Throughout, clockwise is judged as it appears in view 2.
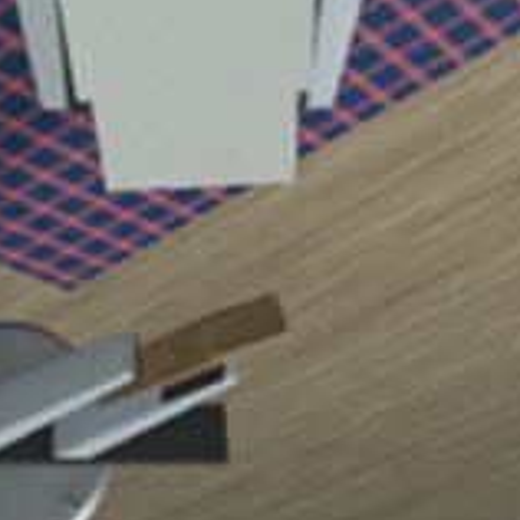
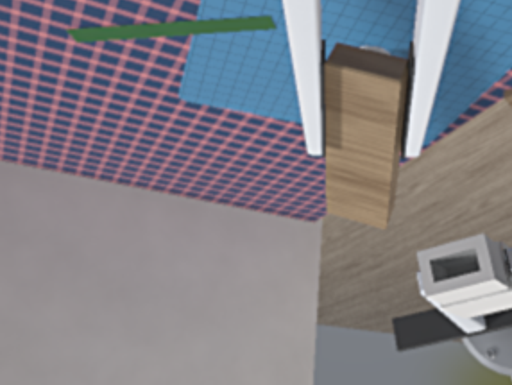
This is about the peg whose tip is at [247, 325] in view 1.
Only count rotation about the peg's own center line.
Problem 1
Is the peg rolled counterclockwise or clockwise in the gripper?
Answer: Clockwise

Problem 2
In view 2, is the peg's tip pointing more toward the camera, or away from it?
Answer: Away
